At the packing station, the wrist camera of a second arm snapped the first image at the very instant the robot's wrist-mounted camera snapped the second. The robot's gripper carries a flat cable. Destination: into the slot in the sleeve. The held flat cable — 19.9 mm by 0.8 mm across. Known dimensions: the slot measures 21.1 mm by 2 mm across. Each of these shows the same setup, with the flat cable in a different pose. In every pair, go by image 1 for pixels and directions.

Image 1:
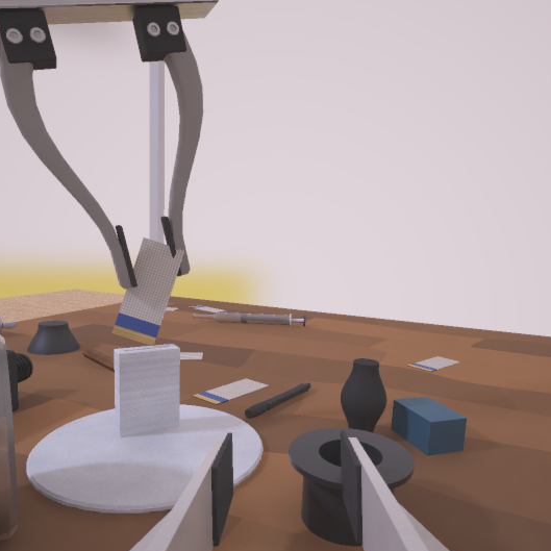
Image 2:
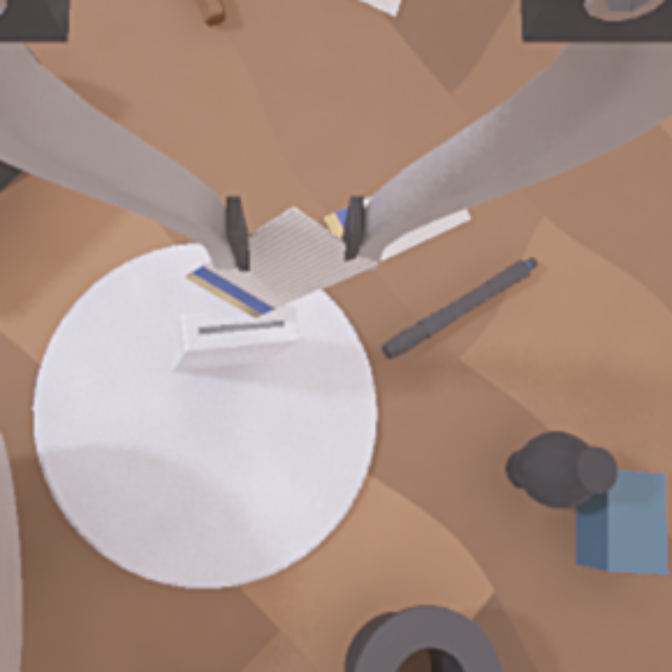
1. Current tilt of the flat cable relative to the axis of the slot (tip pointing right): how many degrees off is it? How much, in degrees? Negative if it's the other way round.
-18

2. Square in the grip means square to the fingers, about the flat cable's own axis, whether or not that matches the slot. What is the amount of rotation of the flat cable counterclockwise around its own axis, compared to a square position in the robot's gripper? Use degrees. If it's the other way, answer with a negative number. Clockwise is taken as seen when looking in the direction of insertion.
-21

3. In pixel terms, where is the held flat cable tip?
(132, 339)

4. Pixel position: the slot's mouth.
(147, 348)

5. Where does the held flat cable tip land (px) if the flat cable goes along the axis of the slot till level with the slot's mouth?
(133, 345)

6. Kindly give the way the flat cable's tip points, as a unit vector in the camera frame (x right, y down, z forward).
[-0.31, 0.95, -0.01]

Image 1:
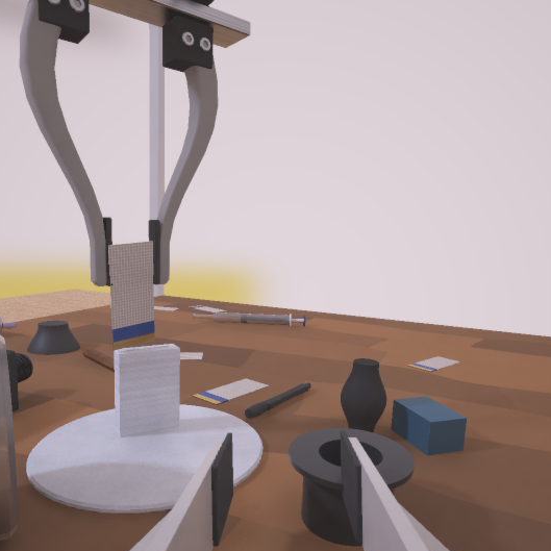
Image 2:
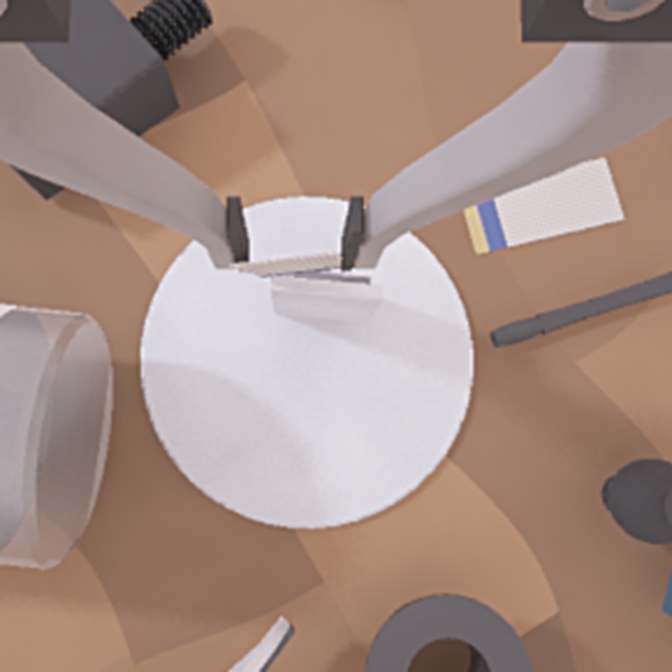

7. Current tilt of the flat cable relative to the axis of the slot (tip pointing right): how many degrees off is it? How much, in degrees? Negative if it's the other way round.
1

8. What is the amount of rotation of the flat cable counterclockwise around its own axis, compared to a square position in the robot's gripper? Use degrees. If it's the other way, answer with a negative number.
7

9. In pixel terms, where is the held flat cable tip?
(134, 345)

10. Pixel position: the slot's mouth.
(147, 348)

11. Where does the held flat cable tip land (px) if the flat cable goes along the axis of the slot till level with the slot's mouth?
(134, 349)

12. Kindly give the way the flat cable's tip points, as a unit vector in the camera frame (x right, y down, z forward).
[-0.08, 0.94, 0.35]
